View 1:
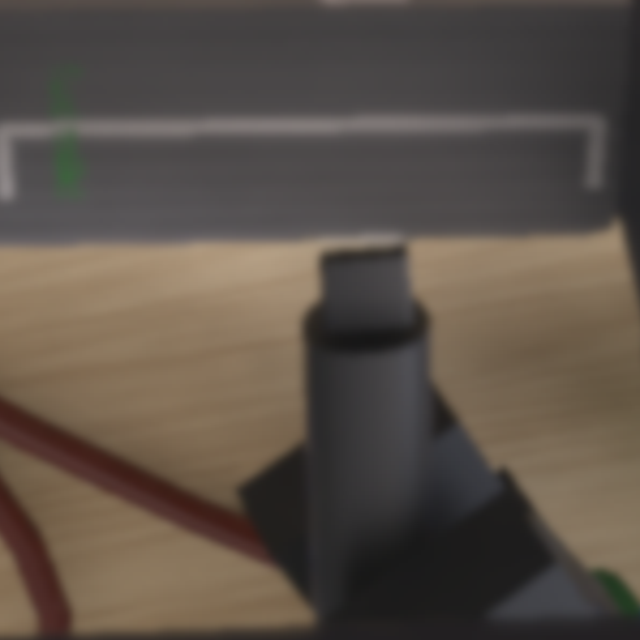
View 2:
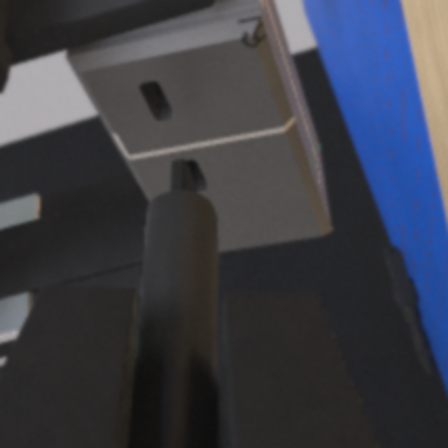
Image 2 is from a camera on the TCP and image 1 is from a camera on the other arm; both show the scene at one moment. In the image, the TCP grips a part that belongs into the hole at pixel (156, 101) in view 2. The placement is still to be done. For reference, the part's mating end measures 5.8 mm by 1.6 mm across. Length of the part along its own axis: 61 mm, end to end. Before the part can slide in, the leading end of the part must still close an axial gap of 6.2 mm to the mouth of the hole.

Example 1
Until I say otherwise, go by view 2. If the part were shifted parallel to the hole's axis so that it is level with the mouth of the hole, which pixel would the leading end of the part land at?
[185, 131]
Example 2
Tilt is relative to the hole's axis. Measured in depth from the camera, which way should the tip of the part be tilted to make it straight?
Toward the camera
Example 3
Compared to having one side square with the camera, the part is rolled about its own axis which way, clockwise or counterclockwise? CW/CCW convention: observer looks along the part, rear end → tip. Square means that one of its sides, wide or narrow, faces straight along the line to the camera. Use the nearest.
counterclockwise
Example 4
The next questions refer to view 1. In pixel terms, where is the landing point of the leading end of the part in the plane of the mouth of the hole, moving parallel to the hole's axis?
[366, 168]
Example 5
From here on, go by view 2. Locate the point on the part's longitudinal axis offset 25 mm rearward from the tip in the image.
[175, 414]
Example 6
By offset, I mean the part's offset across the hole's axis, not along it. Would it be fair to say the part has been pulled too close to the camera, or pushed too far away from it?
pushed
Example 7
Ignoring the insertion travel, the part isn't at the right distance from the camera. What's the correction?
Bring it closer to the camera.
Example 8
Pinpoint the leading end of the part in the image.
[184, 175]
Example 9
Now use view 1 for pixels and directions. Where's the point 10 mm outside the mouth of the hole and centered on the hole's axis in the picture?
[455, 315]
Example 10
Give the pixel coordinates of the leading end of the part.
[364, 253]
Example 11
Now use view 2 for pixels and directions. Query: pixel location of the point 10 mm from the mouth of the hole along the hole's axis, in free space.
[152, 175]
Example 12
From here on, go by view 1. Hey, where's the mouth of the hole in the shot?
[461, 180]
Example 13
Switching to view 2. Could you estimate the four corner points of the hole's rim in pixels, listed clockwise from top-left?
[136, 84], [157, 79], [176, 118], [156, 122]
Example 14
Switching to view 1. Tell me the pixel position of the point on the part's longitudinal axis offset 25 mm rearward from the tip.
[371, 560]
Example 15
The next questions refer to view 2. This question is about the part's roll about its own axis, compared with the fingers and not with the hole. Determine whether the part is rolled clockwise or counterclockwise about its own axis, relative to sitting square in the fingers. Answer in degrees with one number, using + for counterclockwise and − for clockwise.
16
